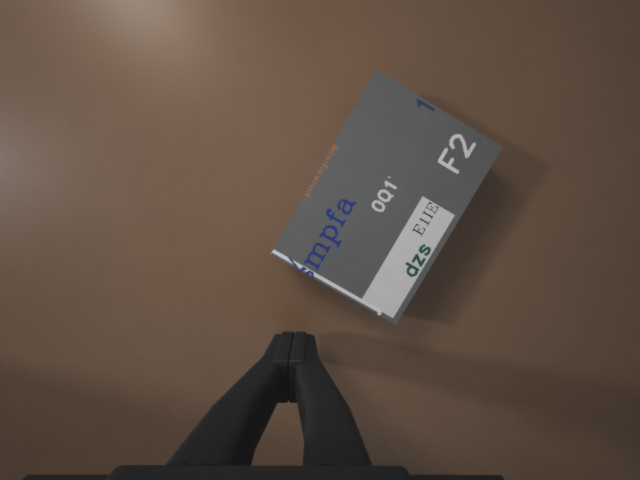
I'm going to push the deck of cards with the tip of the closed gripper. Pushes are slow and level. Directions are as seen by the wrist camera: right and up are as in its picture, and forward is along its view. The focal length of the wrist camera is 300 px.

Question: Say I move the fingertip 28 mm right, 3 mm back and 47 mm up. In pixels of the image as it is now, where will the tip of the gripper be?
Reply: (350, 254)

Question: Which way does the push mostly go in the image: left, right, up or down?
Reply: up

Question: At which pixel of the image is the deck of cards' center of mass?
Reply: (381, 202)

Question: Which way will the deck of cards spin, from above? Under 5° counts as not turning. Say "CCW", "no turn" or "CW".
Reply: no turn

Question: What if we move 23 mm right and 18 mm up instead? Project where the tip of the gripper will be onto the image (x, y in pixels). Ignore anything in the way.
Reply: (339, 311)

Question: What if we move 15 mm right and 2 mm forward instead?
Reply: (323, 346)

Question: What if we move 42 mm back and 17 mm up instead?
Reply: (284, 343)

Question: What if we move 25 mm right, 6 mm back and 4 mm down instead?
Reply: (345, 360)
